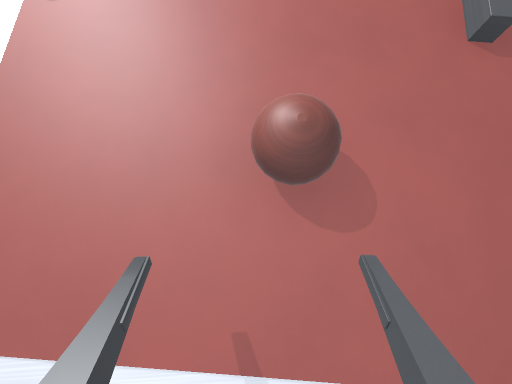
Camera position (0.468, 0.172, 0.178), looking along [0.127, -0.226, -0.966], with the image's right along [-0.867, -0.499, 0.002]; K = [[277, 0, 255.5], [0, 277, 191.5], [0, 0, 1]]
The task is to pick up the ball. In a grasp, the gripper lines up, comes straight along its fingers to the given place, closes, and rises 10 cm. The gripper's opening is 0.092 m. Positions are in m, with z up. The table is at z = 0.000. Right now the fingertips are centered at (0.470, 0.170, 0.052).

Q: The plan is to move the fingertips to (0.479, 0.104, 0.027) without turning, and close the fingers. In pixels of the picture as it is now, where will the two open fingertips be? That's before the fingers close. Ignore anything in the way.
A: (218, 152) and (376, 152)

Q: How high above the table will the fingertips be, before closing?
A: 0.027 m

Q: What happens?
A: It's held firmly, and lifts cleanly.

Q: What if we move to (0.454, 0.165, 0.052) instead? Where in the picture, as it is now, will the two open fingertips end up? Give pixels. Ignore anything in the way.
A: (186, 268) and (396, 267)

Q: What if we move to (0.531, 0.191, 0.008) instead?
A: (74, 240) and (226, 239)
